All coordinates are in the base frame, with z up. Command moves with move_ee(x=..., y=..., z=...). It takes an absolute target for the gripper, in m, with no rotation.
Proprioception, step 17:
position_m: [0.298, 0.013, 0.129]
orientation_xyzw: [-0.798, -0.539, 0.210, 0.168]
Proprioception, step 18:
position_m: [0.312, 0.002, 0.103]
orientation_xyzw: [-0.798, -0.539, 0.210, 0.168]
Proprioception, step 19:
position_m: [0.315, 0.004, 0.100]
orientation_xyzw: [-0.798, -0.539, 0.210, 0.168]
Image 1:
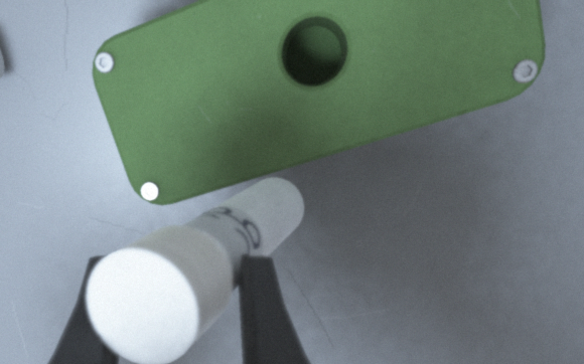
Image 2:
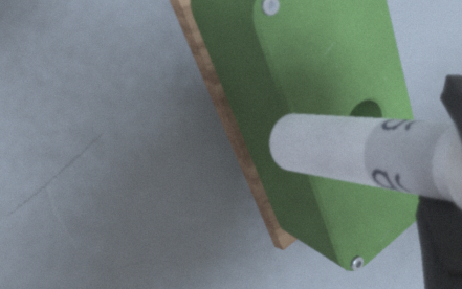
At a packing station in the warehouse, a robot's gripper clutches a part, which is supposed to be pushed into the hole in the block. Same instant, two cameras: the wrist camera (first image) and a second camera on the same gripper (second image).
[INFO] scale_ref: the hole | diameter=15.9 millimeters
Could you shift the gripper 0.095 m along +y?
move_ee(x=0.315, y=0.099, z=0.100)
